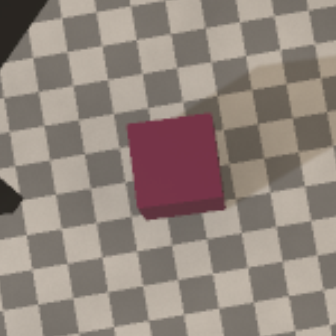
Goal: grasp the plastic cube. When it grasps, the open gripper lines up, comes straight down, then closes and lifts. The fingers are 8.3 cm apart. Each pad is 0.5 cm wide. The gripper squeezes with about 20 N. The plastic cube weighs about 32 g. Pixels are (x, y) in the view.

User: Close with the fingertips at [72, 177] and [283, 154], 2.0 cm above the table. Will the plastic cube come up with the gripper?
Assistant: Yes.
